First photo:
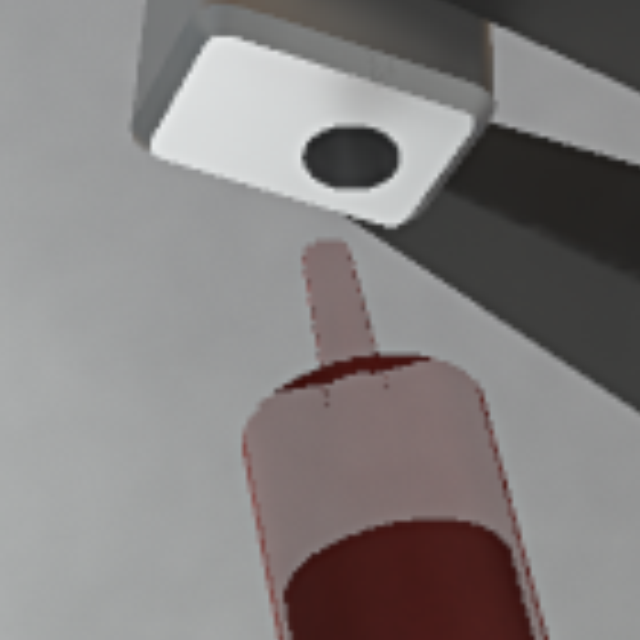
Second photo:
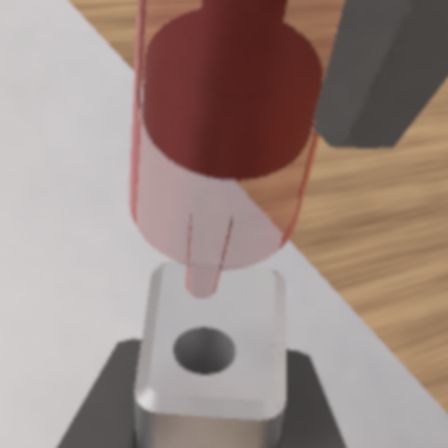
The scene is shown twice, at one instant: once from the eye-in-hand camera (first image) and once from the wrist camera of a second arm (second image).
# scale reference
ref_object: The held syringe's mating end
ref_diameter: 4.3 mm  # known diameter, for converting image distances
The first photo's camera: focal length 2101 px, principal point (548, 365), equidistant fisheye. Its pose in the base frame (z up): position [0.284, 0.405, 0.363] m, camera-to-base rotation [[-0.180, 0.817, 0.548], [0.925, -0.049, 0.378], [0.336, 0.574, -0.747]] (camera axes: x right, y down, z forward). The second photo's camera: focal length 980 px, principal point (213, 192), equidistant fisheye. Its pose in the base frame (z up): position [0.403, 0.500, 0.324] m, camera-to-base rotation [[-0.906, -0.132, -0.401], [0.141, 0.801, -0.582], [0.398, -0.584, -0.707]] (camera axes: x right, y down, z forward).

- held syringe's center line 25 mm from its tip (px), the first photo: (393, 557)
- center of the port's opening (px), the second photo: (204, 350)
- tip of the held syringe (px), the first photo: (326, 254)
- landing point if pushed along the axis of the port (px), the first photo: (328, 159)
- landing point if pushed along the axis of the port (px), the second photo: (198, 340)
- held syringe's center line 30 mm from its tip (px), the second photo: (231, 89)
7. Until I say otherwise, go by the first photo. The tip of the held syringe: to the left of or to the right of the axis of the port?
left
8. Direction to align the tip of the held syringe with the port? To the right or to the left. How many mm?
right, 2 mm
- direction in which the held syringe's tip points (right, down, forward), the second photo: [-0.09, 0.63, 0.77]
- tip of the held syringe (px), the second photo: (201, 285)
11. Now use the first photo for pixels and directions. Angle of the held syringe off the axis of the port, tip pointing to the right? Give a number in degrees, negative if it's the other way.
-10.8
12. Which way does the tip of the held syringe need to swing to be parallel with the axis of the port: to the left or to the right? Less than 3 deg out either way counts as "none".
right
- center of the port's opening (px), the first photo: (351, 158)
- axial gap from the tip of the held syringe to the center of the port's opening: 9 mm
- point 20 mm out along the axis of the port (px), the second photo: (211, 220)
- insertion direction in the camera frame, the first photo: [-0.05, -0.80, 0.59]
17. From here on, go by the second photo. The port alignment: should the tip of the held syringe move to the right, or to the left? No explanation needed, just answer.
right
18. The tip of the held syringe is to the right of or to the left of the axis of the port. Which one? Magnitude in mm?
left, 1 mm
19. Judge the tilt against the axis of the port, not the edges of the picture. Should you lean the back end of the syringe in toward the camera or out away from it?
away
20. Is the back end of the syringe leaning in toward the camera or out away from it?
toward
